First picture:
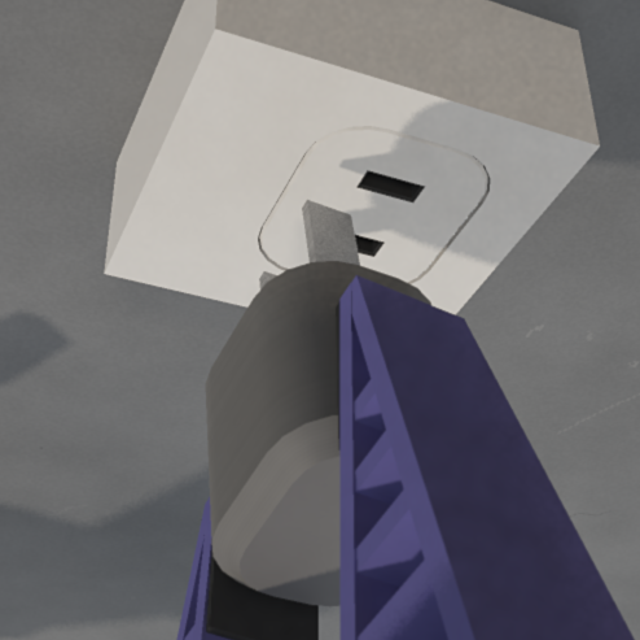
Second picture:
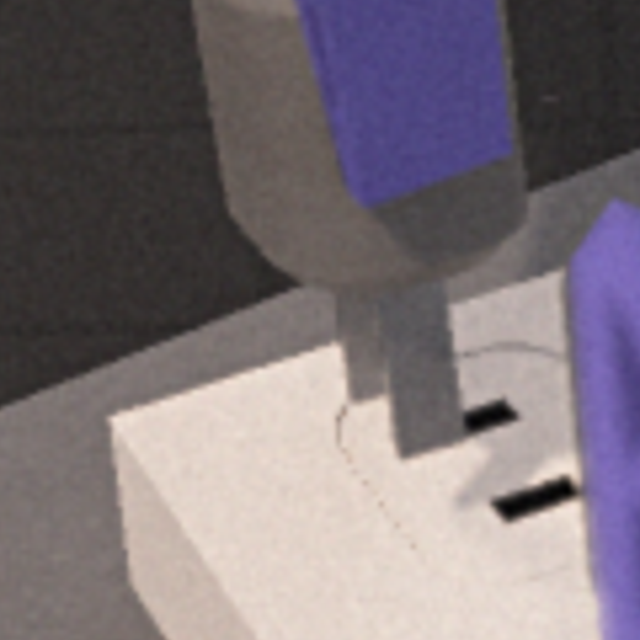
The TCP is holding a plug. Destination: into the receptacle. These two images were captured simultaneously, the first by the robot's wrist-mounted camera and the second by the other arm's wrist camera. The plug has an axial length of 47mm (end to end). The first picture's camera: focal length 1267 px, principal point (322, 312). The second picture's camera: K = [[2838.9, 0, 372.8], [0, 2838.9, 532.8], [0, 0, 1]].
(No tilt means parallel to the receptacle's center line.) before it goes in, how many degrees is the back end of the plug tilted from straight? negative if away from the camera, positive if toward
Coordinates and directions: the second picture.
-12°
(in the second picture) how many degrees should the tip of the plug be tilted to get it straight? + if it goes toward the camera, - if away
-12°
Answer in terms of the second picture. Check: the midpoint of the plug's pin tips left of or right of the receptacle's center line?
left
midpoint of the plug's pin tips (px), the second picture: (407, 422)
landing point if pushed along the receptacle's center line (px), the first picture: (304, 197)
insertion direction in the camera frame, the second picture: [0.04, 0.75, 0.66]
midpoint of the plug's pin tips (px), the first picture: (304, 245)
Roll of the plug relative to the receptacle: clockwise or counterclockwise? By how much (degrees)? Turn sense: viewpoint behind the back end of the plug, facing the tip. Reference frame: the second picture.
clockwise, 5°
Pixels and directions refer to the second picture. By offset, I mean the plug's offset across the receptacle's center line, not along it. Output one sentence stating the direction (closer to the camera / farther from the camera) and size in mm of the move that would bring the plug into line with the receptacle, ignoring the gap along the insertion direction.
Move it 4.3 mm farther from the camera.
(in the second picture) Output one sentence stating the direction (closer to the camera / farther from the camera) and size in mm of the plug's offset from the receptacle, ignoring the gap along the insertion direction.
The plug is 4.3 mm closer to the camera.
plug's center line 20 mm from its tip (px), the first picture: (318, 352)
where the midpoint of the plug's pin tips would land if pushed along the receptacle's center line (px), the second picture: (409, 491)
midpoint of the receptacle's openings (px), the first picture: (371, 215)
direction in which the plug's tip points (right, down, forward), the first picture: [-0.10, -0.67, 0.74]
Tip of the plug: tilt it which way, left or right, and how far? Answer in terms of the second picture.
6° to the left
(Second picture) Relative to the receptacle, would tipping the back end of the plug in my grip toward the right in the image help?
Yes
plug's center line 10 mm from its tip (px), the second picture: (392, 323)
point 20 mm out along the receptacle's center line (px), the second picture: (503, 287)
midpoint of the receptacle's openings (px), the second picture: (505, 459)
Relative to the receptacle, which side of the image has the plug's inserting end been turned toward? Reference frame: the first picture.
Left
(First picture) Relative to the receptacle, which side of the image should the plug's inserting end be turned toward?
Right
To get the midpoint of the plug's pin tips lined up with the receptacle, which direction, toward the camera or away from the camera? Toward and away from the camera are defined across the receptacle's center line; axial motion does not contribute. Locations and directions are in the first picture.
away
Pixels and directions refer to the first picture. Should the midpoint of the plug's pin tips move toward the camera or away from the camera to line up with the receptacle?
away
